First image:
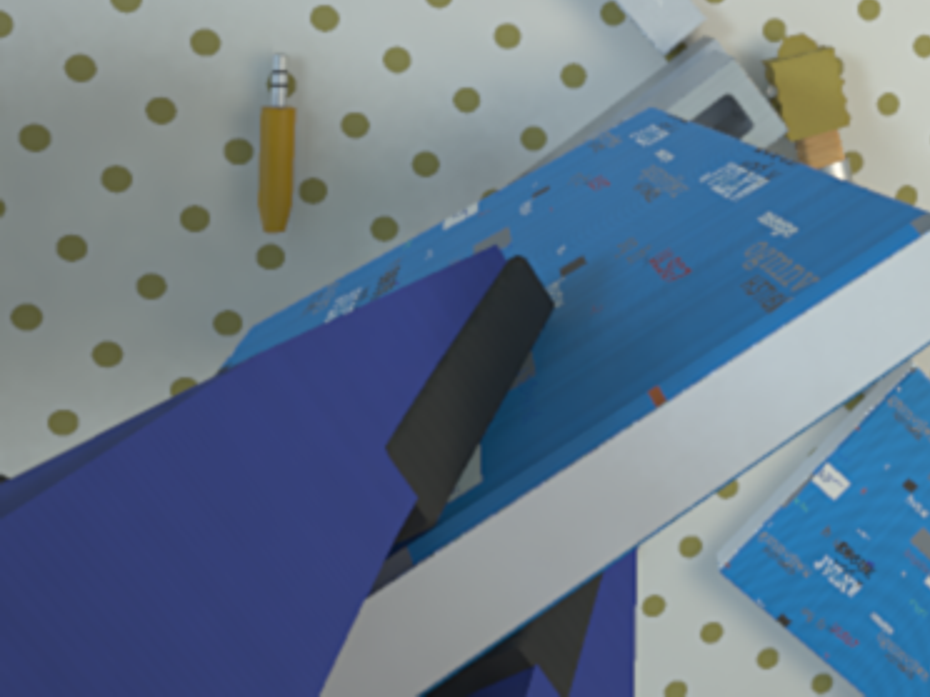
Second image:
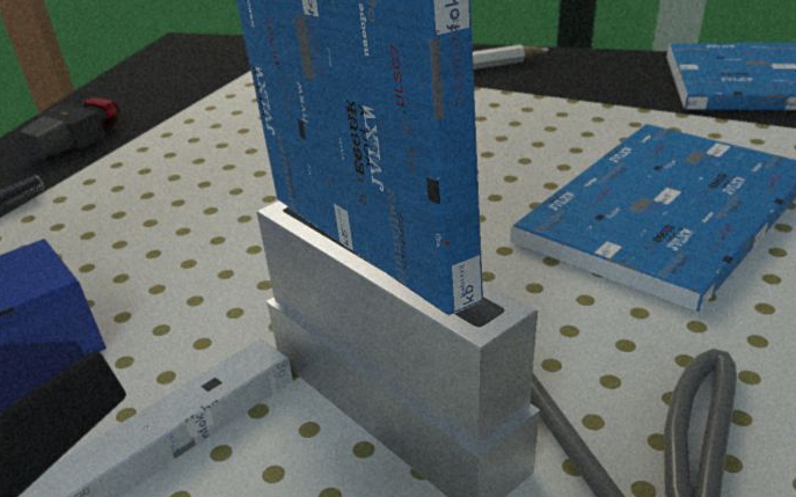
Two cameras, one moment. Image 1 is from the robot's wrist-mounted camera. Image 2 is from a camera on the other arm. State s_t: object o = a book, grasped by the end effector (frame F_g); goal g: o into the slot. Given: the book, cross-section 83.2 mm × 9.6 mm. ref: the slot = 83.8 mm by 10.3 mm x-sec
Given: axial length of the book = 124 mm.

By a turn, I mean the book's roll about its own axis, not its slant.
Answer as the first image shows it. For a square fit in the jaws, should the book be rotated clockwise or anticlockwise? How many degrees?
1 degree anticlockwise
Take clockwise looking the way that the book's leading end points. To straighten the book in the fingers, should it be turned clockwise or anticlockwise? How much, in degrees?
1 degree anticlockwise
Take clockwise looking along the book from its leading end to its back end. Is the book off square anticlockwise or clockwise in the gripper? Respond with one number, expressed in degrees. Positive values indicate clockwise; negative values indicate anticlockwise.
-1
